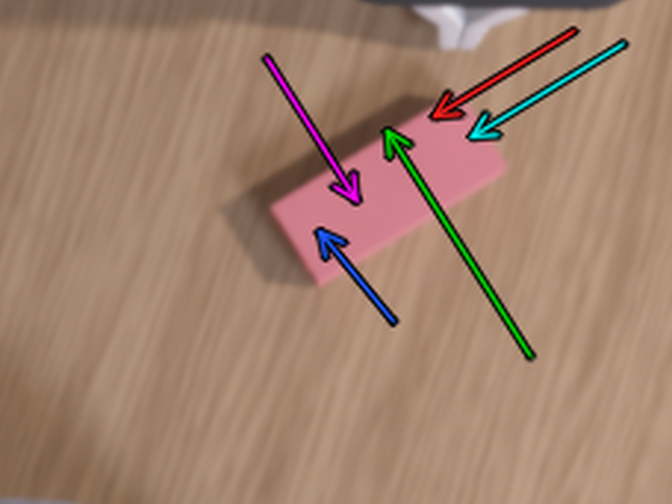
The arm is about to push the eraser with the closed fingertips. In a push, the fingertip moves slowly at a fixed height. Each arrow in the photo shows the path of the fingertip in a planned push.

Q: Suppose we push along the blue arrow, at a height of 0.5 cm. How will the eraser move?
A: It slides, and turns clockwise by about 35° (seen from above).
